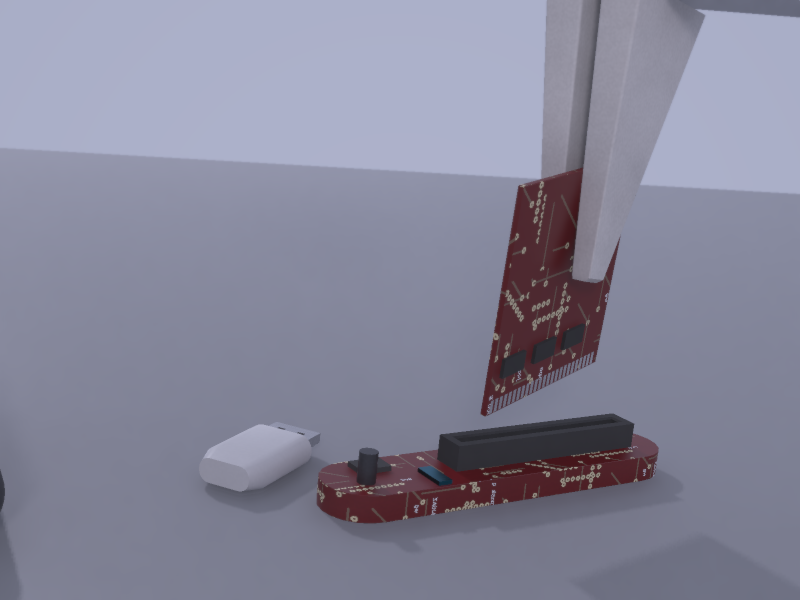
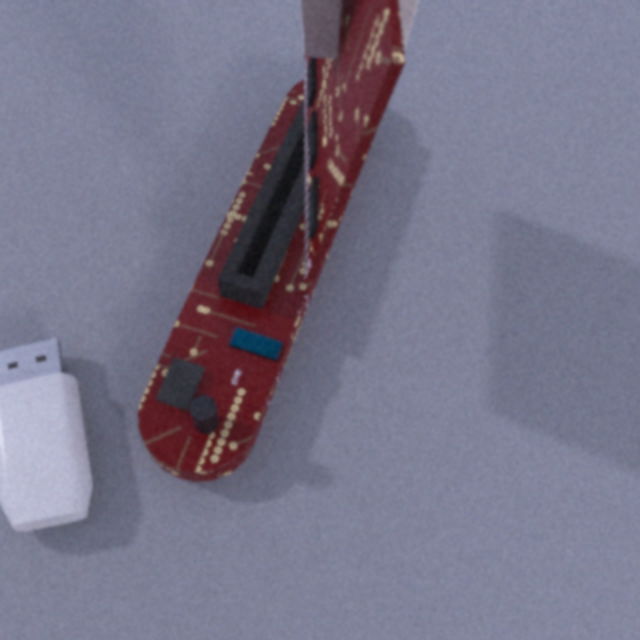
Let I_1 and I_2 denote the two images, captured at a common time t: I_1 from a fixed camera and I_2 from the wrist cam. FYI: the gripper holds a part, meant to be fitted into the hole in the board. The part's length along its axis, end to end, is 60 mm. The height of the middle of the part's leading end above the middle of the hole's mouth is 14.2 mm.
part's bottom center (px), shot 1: (540, 387)
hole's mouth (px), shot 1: (540, 428)
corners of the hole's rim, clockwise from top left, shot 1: (454, 436), (611, 417), (619, 421), (462, 441)
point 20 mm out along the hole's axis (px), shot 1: (549, 358)
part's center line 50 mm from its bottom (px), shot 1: (574, 207)
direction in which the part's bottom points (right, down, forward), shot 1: [-0.12, 0.92, 0.38]
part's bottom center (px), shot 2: (308, 159)
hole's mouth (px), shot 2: (290, 172)
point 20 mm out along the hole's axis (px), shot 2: (293, 109)
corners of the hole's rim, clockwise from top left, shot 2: (322, 87), (336, 91), (253, 276), (236, 271)
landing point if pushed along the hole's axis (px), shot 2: (305, 202)
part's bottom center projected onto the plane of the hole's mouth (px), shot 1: (534, 438)
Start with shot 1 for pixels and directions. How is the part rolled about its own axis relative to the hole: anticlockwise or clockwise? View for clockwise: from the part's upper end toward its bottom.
anticlockwise
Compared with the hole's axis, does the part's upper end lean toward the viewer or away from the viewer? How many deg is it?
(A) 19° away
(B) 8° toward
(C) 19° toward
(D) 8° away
B
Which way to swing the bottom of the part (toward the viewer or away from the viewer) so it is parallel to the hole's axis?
toward
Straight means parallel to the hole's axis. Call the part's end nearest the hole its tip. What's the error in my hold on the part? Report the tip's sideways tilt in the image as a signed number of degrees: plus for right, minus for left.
-3°
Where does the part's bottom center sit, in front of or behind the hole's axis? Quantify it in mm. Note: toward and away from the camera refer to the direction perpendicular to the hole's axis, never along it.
in front, 8.4 mm
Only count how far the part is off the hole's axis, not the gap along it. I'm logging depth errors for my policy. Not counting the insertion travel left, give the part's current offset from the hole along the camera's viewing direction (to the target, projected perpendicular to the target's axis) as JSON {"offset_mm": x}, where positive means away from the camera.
{"offset_mm": -8.4}
